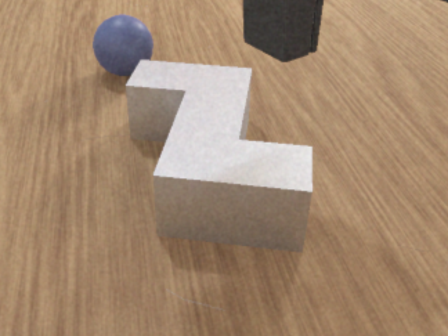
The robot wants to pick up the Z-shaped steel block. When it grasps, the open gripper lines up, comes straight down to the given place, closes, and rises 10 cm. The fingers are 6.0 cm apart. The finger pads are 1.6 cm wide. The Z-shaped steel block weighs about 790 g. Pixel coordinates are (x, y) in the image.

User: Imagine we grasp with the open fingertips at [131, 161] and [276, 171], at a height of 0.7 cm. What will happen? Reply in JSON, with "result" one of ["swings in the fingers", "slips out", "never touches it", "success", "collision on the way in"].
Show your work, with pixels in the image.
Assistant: Way in: clear.
The fingers overlap it by 2.1 cm from their tips.
Width at the pads: 2.6 cm
Once gripped, the pads press on it head-on.
Weight: about 790 g
Center of mass: [210, 142], 0.7 cm horizontally from the middle of where it's gripped
The pads can hold that.
Answer: {"result": "success"}
